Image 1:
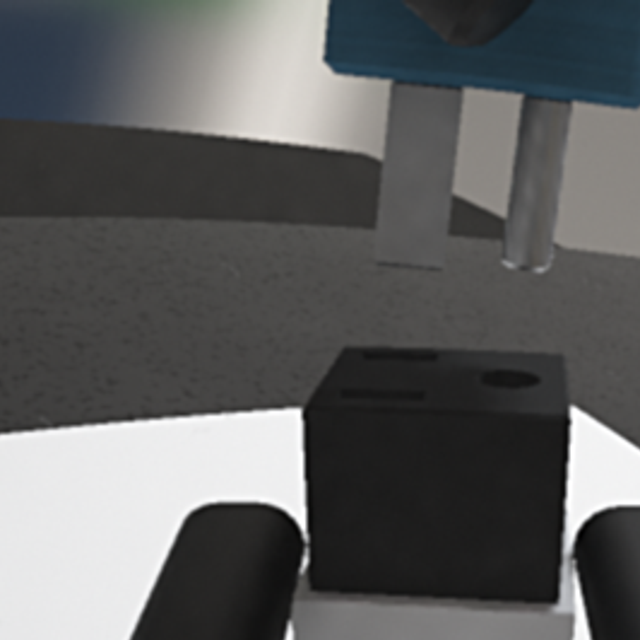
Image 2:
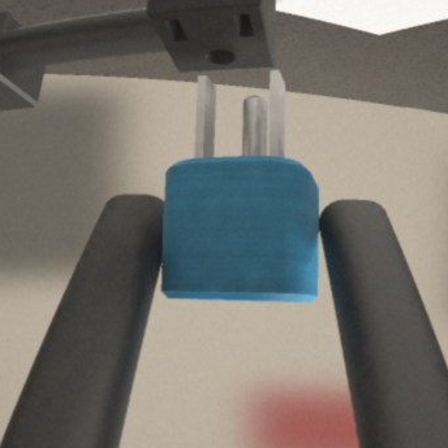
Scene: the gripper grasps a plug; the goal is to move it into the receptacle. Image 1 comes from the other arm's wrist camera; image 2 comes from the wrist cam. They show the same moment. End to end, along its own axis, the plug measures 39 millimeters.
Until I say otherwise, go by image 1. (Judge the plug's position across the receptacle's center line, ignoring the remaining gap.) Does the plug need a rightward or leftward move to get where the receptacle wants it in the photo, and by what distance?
Leftward, 1.6 mm
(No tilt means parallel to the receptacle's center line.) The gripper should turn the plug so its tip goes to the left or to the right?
So the tip goes to the right.
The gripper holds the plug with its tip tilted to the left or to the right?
The tip is tilted to the left.
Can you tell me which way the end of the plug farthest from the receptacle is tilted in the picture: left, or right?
Right
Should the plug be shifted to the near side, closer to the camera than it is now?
Yes
